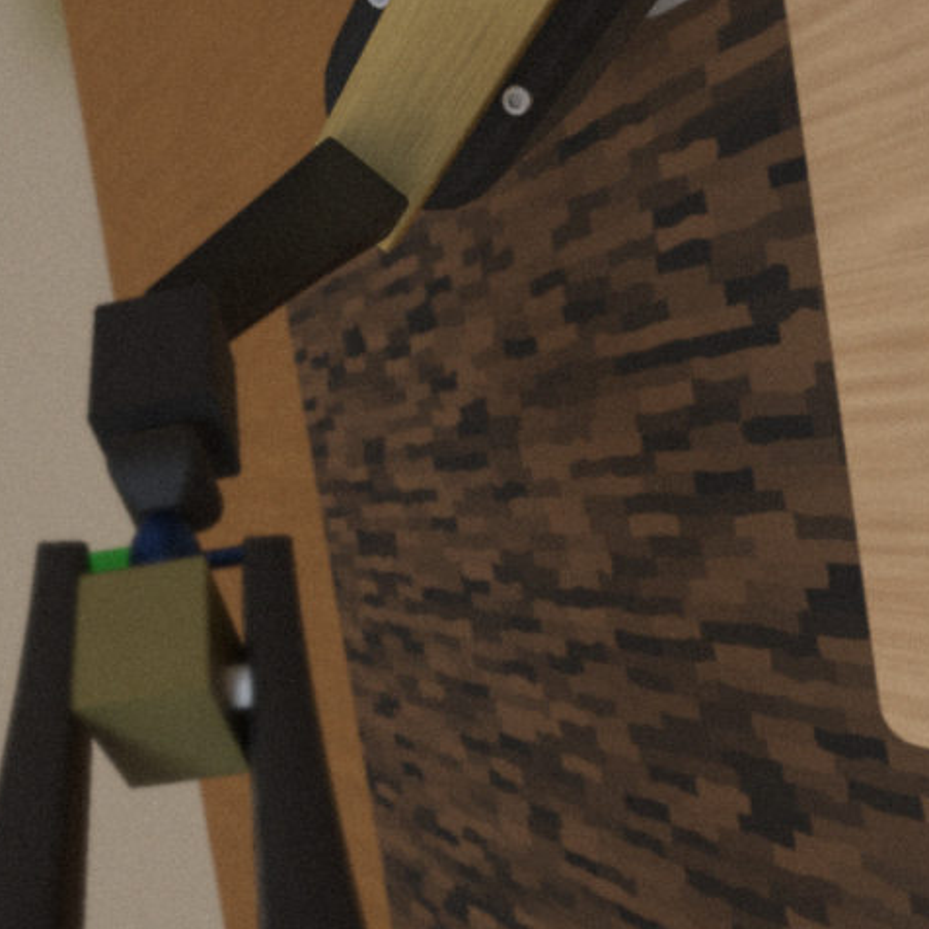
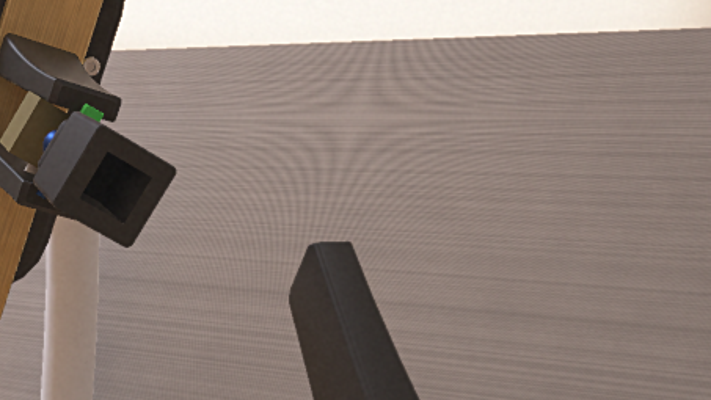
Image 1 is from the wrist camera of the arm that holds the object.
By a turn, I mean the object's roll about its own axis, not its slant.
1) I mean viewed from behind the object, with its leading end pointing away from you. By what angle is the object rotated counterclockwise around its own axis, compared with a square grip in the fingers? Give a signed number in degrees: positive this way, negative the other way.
+13
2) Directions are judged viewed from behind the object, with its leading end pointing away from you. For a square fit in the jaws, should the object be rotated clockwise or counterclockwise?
clockwise
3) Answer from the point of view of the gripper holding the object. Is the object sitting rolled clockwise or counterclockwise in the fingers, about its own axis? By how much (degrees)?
13° counterclockwise
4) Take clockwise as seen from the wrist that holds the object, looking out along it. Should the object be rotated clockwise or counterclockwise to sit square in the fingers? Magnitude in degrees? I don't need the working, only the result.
13° clockwise
